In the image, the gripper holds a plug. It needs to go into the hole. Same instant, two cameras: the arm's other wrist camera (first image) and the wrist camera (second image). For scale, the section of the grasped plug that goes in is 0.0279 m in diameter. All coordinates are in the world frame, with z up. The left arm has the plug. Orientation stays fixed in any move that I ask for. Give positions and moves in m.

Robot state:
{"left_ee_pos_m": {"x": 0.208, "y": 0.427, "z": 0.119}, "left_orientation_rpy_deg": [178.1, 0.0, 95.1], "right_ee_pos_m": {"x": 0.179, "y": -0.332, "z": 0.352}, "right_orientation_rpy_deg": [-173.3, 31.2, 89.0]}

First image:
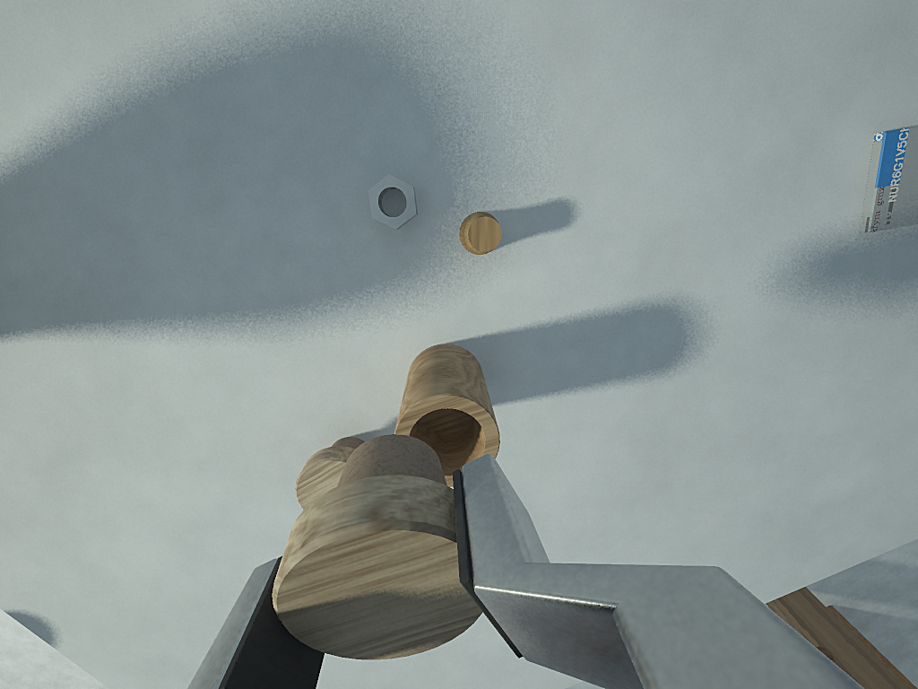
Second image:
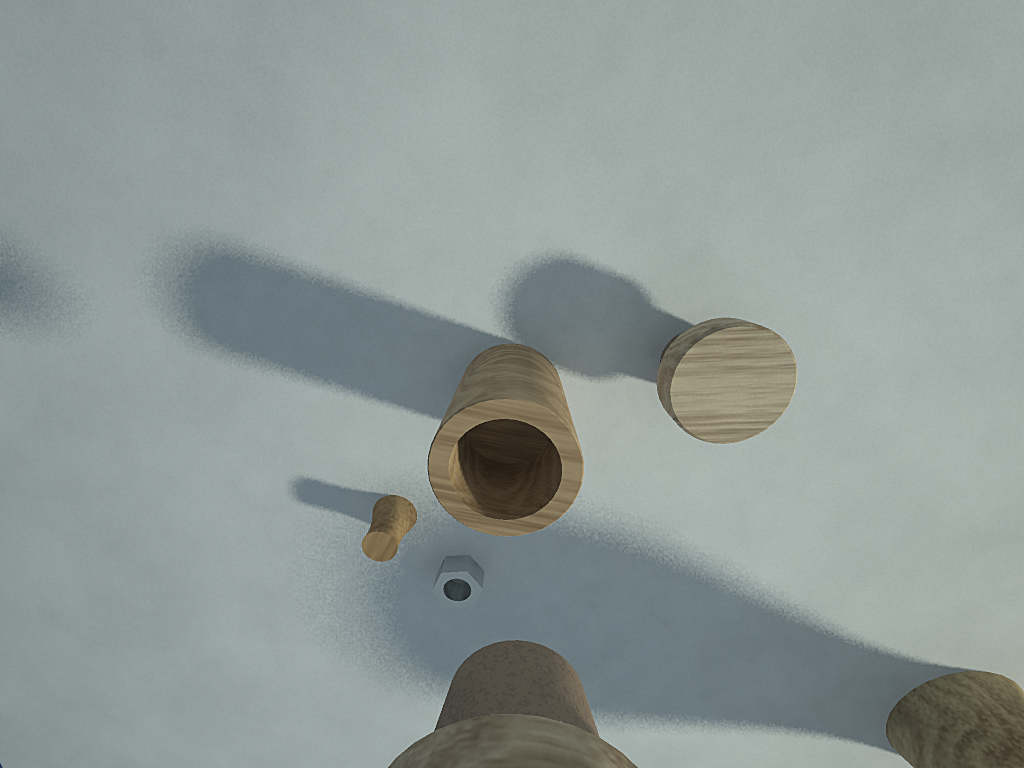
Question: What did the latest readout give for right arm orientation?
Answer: [-173.3, 31.2, 89.0]
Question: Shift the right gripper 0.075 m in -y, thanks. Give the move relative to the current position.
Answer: {"x": 0.000, "y": -0.075, "z": 0.000}
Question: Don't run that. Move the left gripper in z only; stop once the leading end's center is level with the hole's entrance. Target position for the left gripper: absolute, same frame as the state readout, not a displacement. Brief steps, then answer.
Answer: Now at {"x": 0.208, "y": 0.427, "z": 0.119}
Move by {"x": 0.000, "y": 0.000, "z": -0.040}
x: 0.208 + 0.000 = 0.208
y: 0.427 + 0.000 = 0.427
z: 0.119 - 0.040 = 0.079
Final answer: {"x": 0.208, "y": 0.427, "z": 0.079}
